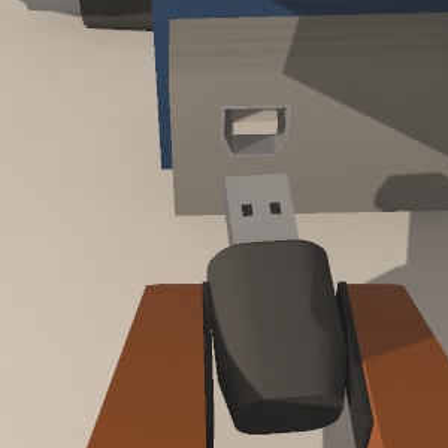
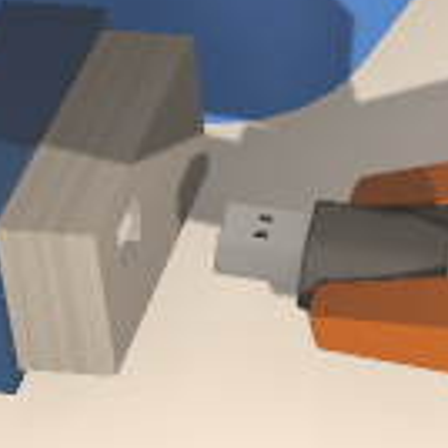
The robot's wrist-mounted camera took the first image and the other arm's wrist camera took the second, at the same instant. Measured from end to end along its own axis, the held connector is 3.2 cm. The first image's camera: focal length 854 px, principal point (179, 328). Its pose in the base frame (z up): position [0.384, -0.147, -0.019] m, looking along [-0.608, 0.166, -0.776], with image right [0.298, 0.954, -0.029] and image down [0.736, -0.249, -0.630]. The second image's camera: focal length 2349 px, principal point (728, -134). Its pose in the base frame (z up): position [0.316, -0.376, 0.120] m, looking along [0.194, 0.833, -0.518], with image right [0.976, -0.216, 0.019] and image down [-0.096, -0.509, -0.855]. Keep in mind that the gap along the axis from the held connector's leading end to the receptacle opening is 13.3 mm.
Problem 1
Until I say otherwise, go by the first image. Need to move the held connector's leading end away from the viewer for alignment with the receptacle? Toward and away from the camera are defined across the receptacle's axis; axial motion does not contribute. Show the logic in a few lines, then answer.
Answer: The first image: tip at (253, 191), receptacle at (255, 131)
The second image: tip at (220, 240), receptacle at (129, 233)
Let g be the gap along the axis, d the offset away from the first image's camera, and s the offset to the right in the first image
s ≈ -0.9 mm
In the first image it looks 7.6 mm out along the axis: 0.62 g + 0.79 d = 7.6
In the second image it looks 12.3 mm out along the axis: 0.95 g + 0.22 d + 0.2 s = 12.3
Solving: g = 13.3 mm, d = -0.8 mm
Answer: Yes

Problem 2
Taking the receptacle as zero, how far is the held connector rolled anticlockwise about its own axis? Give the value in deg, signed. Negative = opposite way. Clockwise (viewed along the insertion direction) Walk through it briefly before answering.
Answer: Across its tip, its midline runs from (222, 193) to (283, 189)
Matched to the receptacle, that would run from (222, 193) to (283, 188)
So it's rolled about 1° clockwise
Answer: -1

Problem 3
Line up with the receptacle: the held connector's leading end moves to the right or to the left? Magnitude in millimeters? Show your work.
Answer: Tip at (253, 191), receptacle at (255, 131)
Gap along the axis ≈ 13.3 mm
Pushed straight in, it lands at (248, 127)
Its miss has a component of 6.2 px to the left
Scale that way ≈ 7.13 px/mm
Offset = 6.2 / 7.13 = 0.9 mm
Answer: Right, 0.9 mm

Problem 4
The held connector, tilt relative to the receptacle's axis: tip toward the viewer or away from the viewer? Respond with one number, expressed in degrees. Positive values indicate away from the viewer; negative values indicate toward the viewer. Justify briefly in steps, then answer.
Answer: If it were straight, the held connector would be seen about 42° from end-on
It's seen about 53° from end-on
Its tail end leans 53 - 42 = 11° away from the viewer, so its tip points toward the viewer
Answer: -11
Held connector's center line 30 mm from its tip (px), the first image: (286, 400)
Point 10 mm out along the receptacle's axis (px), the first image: (258, 178)
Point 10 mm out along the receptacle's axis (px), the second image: (199, 238)
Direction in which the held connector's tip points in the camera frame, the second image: [-0.98, -0.17, -0.09]
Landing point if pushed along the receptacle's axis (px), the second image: (127, 233)
